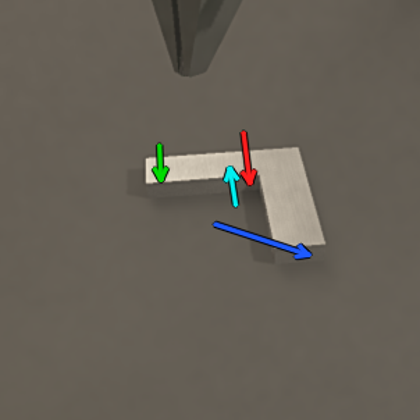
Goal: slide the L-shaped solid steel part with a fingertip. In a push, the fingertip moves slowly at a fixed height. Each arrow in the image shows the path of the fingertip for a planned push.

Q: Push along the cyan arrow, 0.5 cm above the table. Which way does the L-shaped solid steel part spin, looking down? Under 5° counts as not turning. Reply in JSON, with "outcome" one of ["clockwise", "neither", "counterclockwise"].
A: {"outcome": "clockwise"}
